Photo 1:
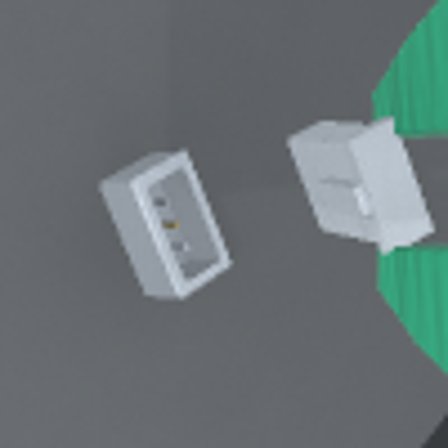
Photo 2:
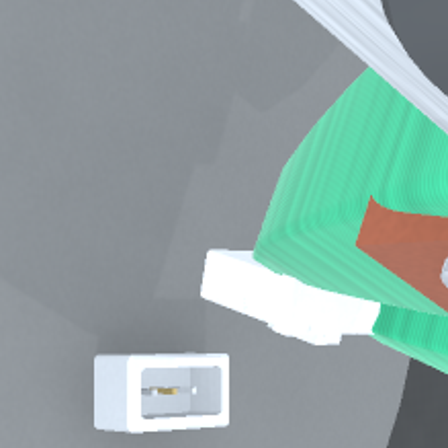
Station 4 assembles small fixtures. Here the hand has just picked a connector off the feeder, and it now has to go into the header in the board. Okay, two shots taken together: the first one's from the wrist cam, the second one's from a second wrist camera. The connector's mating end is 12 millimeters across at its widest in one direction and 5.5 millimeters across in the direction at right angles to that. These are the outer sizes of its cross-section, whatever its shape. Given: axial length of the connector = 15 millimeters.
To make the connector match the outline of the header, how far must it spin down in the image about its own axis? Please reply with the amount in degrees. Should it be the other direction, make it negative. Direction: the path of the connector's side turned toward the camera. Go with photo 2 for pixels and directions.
-1

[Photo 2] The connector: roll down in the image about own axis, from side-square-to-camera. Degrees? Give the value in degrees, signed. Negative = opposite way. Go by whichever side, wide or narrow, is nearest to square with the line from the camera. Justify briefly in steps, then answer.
Across its leading end, its midline runs from (238, 297) to (246, 250)
Square to the camera, that would run from (234, 297) to (250, 251)
So it's rolled about 13° down in the image
Answer: +13

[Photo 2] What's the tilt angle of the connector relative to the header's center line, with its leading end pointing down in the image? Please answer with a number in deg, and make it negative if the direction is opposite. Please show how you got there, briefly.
Leading end at (242, 274)
10 mm back along its center line: (302, 294)
If it were straight, that would be at (303, 271)
The difference has a component of 23.5 px down in the image
At about 9.26 px/mm, that's 23.5 / 9.26 = 2.5 mm
Its back end leans asin(2.5 / 10) = 14° that way, so its leading end points up in the image
Answer: -14

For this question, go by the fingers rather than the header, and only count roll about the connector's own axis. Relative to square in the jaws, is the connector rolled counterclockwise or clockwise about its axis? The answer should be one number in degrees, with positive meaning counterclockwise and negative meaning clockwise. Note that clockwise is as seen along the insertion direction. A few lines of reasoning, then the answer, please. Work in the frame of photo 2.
Across its leading end, its midline runs from (238, 297) to (246, 250)
Square in the fingers, that would run from (231, 295) to (253, 252)
So it's rolled about 24° counterclockwise
Answer: +24
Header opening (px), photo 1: (184, 224)
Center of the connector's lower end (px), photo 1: (322, 175)
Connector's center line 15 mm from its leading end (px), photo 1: (390, 186)
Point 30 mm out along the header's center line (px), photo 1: (363, 222)
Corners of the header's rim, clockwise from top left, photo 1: (146, 187), (183, 165), (221, 259), (186, 283)
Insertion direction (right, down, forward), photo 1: [-0.69, 0.01, 0.72]
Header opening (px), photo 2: (182, 392)
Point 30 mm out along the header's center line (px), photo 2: (367, 402)
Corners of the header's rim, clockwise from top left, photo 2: (140, 368), (222, 366), (222, 414), (140, 419)
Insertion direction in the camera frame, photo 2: [-0.69, 0.01, 0.72]
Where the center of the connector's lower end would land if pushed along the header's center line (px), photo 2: (186, 276)
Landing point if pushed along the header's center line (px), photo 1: (266, 178)
